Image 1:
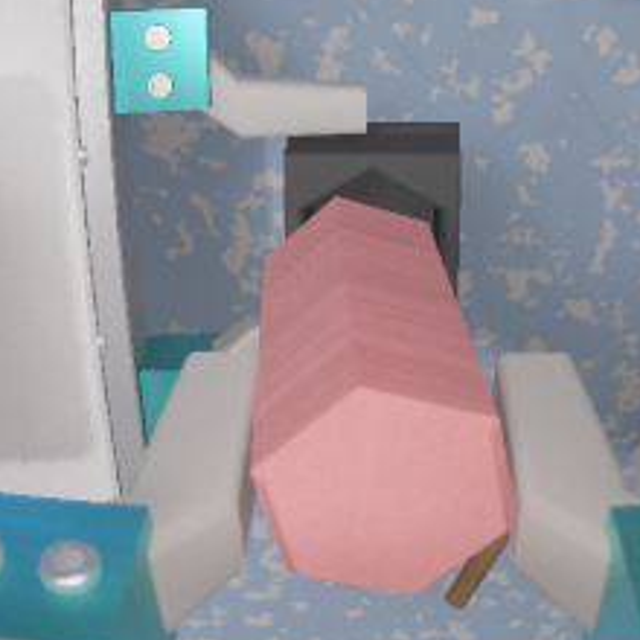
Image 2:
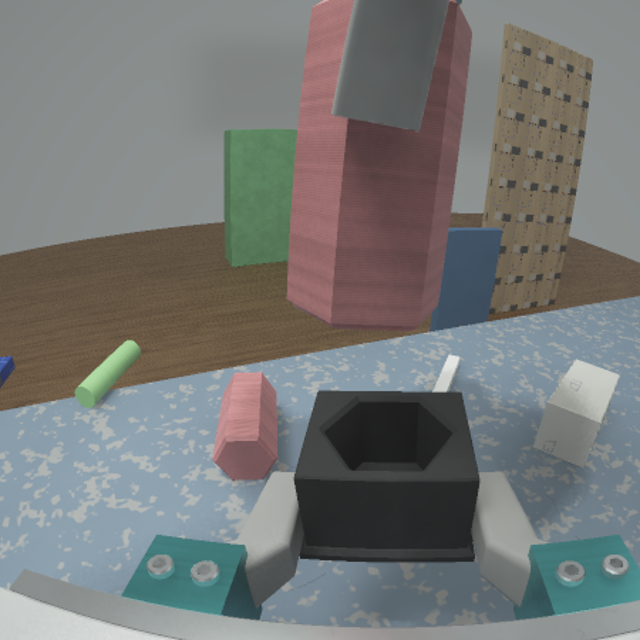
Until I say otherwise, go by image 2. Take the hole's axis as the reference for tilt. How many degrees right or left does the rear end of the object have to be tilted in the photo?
6° left.
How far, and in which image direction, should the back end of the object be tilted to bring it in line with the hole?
6° to the left
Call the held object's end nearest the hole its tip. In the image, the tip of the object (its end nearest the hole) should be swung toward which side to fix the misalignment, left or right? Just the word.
right
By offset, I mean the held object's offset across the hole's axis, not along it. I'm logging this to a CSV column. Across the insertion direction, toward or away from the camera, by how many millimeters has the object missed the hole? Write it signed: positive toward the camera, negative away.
1.8
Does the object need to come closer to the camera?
No.
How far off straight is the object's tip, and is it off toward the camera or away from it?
5°, toward the camera
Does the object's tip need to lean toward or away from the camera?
It needs to lean away from the camera.
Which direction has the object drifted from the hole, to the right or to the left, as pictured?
It has drifted to the left.
